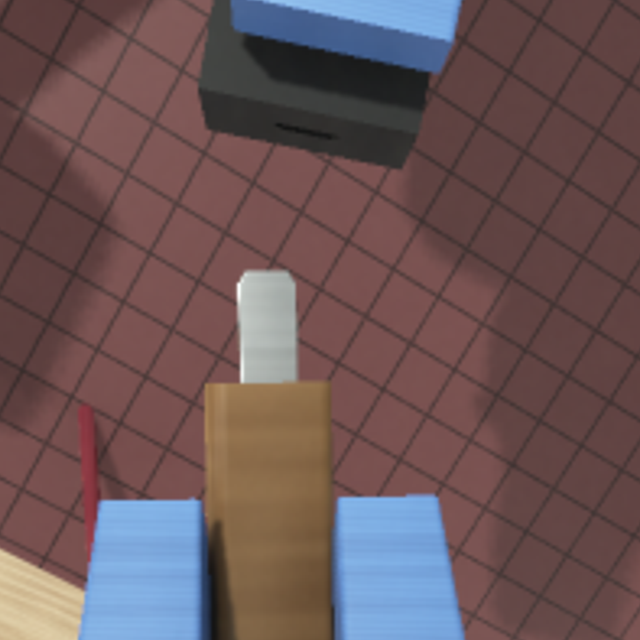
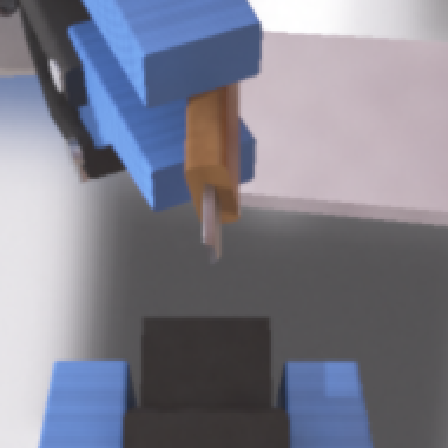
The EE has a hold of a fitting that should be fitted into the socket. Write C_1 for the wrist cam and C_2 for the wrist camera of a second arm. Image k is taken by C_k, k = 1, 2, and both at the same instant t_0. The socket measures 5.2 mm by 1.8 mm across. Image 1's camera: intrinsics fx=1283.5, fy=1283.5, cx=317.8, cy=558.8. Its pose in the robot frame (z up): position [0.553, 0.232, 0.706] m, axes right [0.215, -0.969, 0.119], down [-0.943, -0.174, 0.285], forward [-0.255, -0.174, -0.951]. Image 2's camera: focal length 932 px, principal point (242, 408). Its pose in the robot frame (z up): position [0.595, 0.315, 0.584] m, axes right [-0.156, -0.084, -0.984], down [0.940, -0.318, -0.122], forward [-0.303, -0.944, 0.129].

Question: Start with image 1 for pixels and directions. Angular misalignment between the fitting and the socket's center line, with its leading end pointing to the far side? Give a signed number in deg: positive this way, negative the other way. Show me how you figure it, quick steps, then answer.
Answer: If it were straight, the fitting would be seen about 83° from end-on
It's seen about 84° from end-on
Its rear end leans 84 - 83 = 1° to the far side, so its leading end points to the near side
Answer: -1
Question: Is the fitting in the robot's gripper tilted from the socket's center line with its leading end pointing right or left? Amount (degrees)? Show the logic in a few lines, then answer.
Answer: Leading end at (265, 271)
20 mm back along its center line: (270, 525)
If it were straight, that would be at (218, 520)
The difference has a component of 51.1 px right
At about 12.49 px/mm, that's 51.1 / 12.49 = 4.1 mm
Its rear end leans asin(4.1 / 20) = 12° that way, so its leading end points left
Answer: 12° left
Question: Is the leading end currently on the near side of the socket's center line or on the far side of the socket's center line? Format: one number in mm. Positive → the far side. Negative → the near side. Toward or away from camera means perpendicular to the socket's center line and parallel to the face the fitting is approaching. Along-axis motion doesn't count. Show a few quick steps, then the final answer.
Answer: Image 1: leading end at (265, 271), socket at (306, 131)
Image 2: leading end at (212, 253), socket at (206, 348)
Let g be the gap along the axis, d the offset away from image 1's camera, and s the offset to the right in image 1
s ≈ -1.1 mm
In image 1 it looks 10.8 mm out along the axis: 0.98 g + 0.22 d = 10.8
In image 2 it looks 0.6 mm across the axis (right is positive): 1.0 d + 0.02 s = 0.6
Solving: g = 10.9 mm, d = 0.6 mm
Answer: +0.6
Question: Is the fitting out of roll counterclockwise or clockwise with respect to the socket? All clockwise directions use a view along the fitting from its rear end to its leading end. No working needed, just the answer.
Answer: Clockwise
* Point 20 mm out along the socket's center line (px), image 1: (257, 387)
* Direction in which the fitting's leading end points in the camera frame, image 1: [-0.01, -0.99, -0.11]
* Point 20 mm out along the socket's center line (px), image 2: (206, 189)
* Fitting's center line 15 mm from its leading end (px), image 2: (213, 157)
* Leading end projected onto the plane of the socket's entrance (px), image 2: (212, 344)
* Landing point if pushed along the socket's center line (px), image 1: (292, 130)
